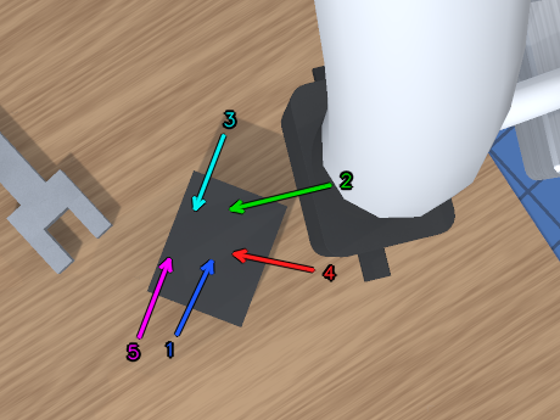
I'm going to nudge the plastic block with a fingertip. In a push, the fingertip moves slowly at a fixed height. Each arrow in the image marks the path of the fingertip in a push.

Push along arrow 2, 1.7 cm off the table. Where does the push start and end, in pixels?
From (329, 185) to (231, 209)

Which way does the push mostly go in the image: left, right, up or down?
left

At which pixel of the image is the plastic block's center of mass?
(217, 248)

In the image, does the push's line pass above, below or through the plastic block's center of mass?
Above it

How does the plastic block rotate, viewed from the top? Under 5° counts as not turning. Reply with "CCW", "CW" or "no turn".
CCW
